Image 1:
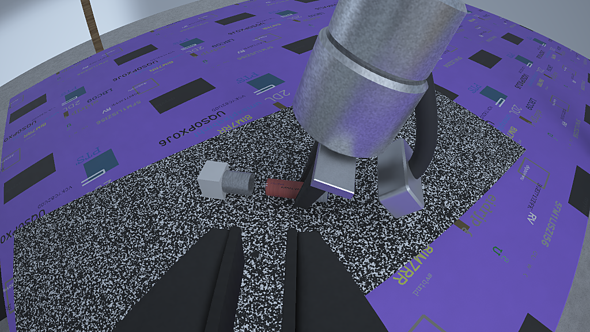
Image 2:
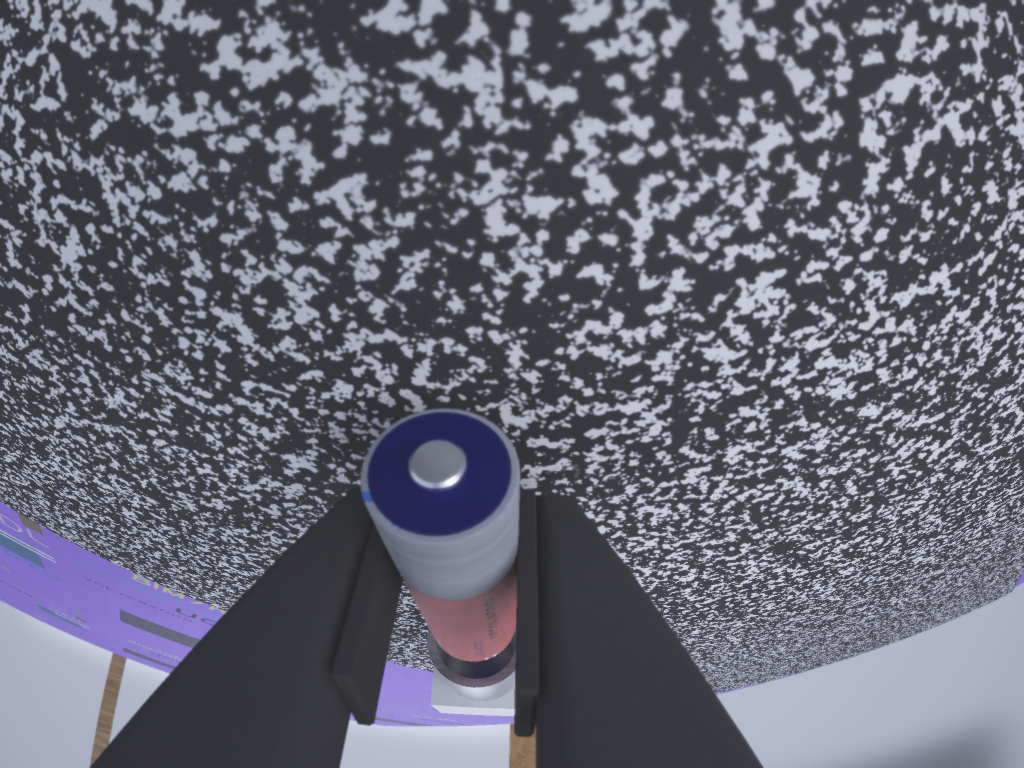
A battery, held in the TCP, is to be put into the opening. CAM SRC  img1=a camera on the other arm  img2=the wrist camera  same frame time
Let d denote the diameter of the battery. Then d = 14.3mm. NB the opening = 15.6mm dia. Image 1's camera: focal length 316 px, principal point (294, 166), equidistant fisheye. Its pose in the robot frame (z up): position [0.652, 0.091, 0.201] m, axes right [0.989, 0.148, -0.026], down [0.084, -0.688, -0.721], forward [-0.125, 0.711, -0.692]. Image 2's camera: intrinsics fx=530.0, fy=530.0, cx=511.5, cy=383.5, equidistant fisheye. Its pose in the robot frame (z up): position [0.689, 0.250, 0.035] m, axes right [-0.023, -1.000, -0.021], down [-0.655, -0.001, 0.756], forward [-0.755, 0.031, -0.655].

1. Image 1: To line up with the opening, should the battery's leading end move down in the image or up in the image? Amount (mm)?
0 mm
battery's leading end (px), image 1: (267, 186)
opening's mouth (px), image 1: (251, 184)
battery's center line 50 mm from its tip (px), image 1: (328, 193)
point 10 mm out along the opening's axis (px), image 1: (262, 185)
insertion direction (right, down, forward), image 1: [-0.98, -0.10, 0.14]
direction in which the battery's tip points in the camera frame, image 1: [-0.98, -0.10, 0.14]
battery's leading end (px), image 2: (473, 622)
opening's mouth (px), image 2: (476, 640)
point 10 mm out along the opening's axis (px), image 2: (472, 627)
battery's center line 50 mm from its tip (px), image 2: (438, 469)
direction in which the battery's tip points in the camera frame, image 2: [0.00, 0.66, 0.75]
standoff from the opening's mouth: 14 mm
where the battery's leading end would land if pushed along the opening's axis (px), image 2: (478, 639)
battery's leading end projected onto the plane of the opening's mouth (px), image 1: (251, 184)
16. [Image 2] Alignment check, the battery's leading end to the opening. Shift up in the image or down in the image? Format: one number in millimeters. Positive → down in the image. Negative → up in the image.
0
